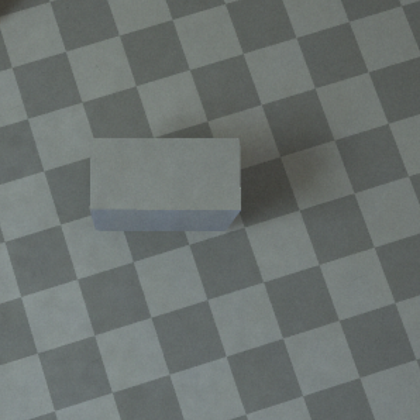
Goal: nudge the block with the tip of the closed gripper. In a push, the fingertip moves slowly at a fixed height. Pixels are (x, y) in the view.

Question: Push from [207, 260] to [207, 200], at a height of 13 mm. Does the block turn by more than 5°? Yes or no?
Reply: Yes
